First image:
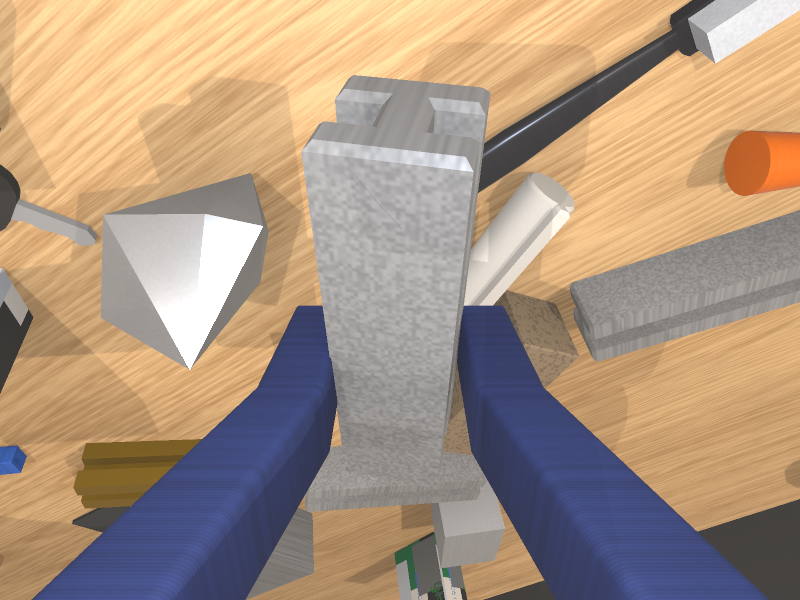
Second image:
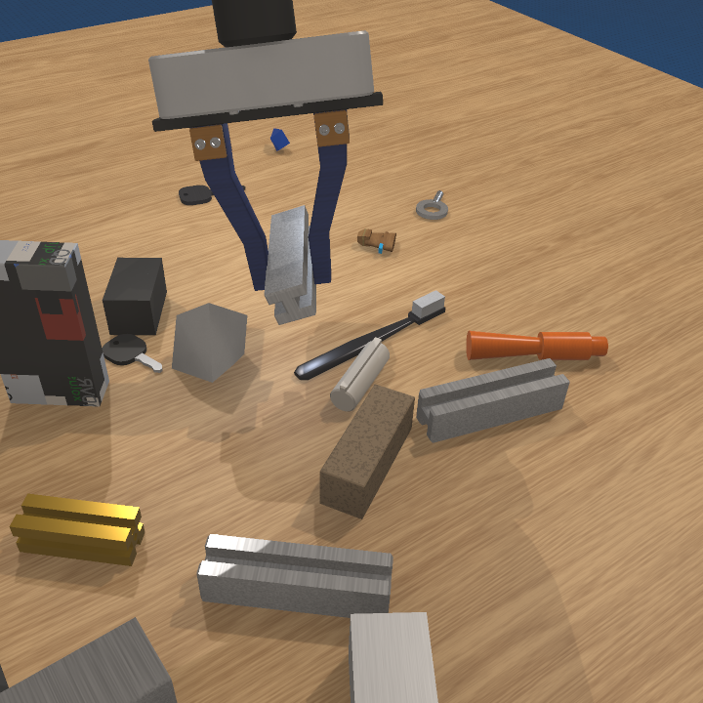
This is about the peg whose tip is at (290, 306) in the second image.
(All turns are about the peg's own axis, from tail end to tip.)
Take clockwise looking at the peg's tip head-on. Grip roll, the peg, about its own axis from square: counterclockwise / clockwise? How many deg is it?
Counterclockwise, 12°
